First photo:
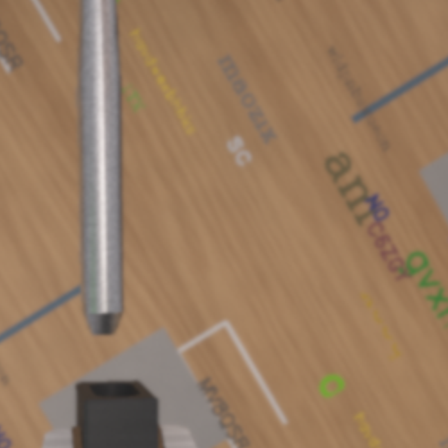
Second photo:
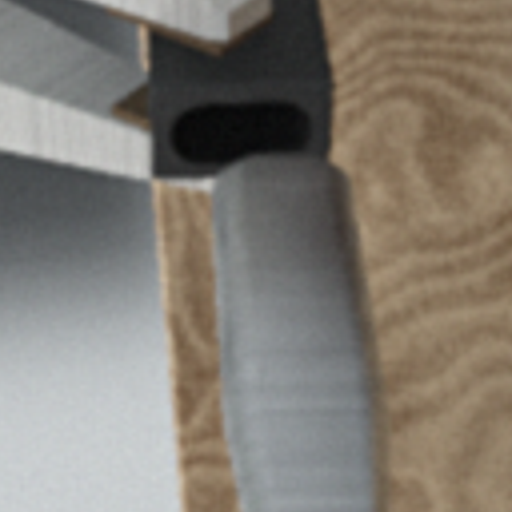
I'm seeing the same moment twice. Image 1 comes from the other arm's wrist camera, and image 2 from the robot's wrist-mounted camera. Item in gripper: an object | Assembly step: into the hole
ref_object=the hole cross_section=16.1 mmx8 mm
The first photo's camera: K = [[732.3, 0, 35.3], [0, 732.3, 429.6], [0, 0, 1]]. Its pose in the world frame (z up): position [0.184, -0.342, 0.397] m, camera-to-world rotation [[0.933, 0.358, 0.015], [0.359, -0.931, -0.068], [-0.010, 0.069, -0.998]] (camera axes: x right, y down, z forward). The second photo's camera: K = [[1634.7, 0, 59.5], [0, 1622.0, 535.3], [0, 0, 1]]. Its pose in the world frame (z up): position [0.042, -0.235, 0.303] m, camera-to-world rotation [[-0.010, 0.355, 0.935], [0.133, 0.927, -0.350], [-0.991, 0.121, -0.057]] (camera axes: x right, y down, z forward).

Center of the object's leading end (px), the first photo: (102,332)
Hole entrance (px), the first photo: (114,389)
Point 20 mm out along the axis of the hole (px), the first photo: (113,274)
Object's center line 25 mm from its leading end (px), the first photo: (100,186)
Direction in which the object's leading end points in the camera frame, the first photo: [0.04, 0.97, 0.23]
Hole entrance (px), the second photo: (240,133)
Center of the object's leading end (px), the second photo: (279,169)
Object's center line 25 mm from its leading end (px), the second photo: (295,315)
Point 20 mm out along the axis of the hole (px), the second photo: (251,240)
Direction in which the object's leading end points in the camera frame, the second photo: [0.03, -0.72, 0.69]
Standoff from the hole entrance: 9.8 mm
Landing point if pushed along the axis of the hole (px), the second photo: (273,120)
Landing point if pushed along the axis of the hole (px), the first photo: (103,386)
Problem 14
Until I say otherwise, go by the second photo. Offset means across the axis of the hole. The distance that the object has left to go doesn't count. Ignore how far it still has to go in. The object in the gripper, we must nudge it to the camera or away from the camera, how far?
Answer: Away from the camera, 1.2 mm.
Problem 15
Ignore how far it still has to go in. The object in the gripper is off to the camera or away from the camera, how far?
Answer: To the camera, 1.2 mm.
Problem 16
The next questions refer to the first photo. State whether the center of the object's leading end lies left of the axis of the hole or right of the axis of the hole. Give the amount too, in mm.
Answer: 2.0 mm left
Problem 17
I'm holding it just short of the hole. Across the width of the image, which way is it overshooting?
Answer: To the left.
